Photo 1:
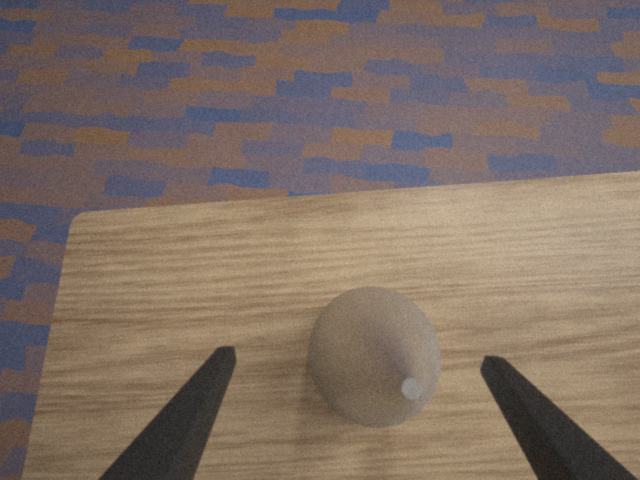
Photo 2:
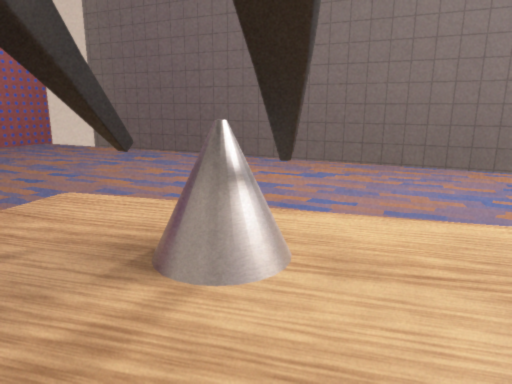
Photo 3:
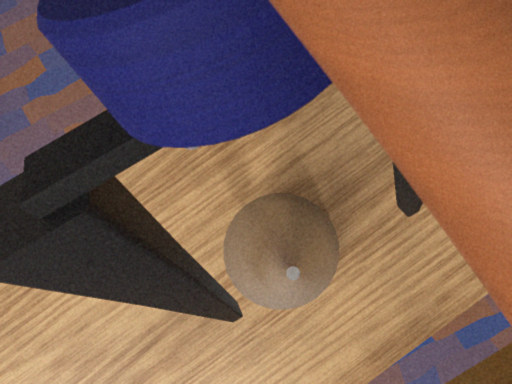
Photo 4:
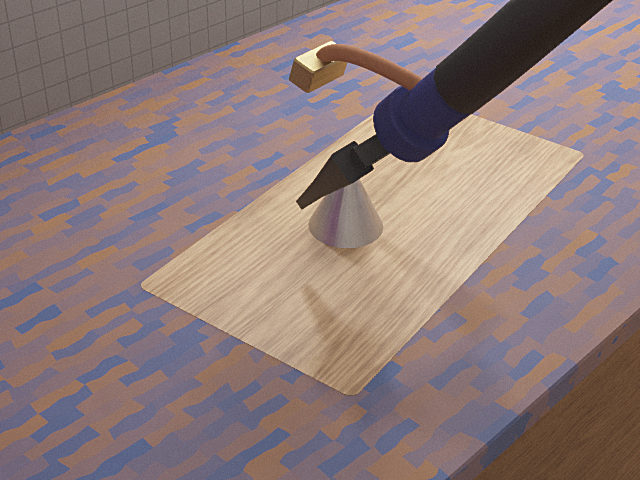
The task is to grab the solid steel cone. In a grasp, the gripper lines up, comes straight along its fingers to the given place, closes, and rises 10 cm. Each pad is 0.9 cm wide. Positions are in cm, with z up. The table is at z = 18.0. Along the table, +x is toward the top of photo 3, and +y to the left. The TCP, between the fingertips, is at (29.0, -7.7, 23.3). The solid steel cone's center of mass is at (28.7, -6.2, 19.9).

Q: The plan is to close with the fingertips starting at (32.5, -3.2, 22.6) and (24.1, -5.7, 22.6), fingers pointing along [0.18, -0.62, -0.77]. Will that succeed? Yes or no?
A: No
